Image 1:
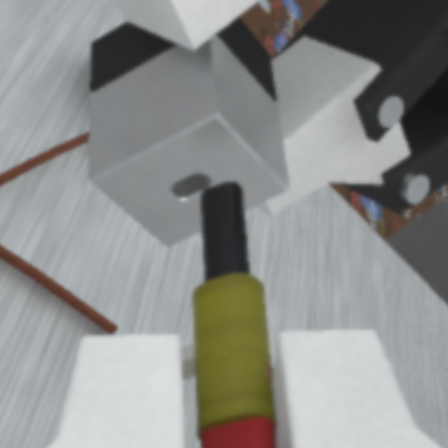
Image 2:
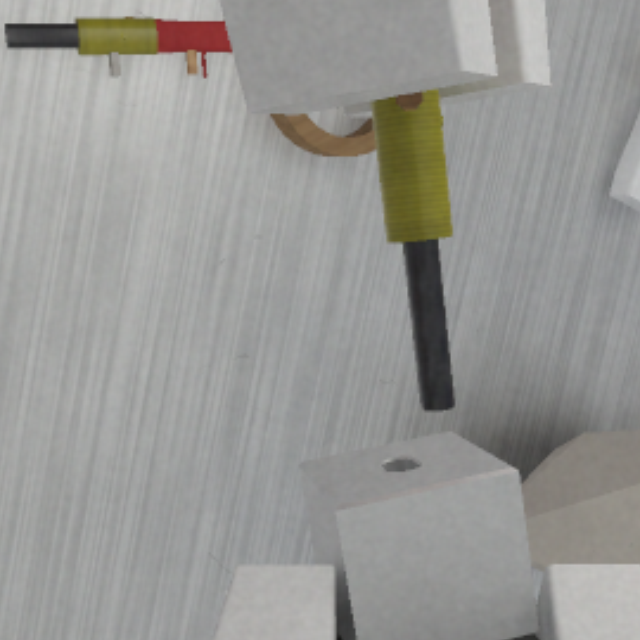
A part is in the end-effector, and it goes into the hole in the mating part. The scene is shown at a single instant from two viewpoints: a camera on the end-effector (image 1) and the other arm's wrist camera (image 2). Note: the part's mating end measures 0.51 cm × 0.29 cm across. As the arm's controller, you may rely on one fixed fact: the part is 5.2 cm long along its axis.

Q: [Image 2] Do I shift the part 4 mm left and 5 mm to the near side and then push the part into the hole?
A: Not yet. That move goes the wrong way. Turn the part 10 degrees counterclockwise, as seen from its tail end. Move the part 4 mm left and 5 mm to the far side. Then slide it straight in.
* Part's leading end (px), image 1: (221, 192)
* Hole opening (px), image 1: (190, 187)
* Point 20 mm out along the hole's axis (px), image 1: (199, 318)
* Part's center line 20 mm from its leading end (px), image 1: (230, 330)
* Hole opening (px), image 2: (400, 464)
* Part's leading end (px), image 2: (437, 406)
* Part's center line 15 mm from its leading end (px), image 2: (419, 238)
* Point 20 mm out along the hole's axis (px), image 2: (368, 256)
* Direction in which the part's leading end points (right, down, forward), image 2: [0.11, 0.97, 0.20]
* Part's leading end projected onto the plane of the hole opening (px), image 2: (446, 471)
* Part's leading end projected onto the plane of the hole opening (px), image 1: (218, 154)
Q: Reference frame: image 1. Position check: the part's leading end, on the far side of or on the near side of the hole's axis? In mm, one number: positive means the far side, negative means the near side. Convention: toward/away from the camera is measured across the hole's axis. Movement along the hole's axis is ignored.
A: -6
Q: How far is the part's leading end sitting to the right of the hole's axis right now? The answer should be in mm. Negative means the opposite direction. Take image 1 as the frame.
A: 4
